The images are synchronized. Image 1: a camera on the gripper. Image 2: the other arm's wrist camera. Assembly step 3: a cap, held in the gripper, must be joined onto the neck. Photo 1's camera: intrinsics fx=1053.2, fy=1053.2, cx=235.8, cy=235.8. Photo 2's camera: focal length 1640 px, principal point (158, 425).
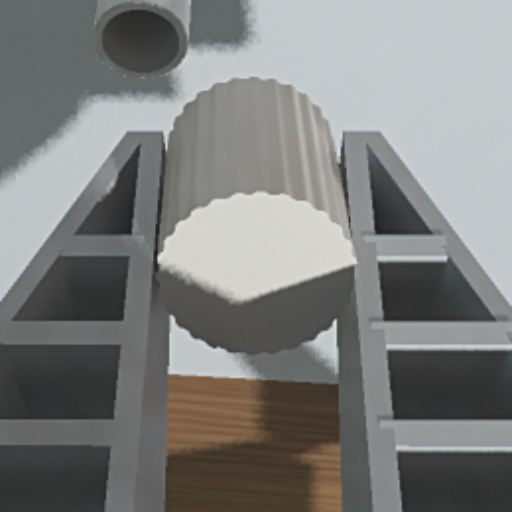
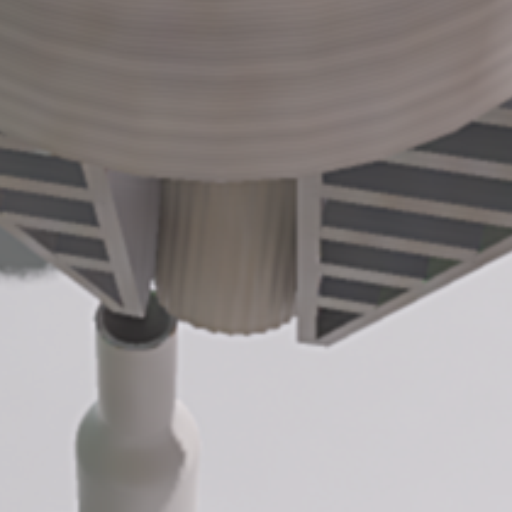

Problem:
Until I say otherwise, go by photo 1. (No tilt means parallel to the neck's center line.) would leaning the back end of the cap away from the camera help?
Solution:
yes
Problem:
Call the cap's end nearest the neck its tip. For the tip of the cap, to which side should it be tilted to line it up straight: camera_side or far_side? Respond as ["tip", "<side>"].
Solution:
["tip", "camera_side"]
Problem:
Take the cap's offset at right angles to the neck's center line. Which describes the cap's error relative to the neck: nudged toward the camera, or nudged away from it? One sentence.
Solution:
It's nudged away from the camera.
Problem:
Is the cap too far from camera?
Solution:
Yes
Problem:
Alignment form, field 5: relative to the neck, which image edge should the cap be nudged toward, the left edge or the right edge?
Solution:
Left edge
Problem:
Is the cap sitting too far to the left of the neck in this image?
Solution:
No
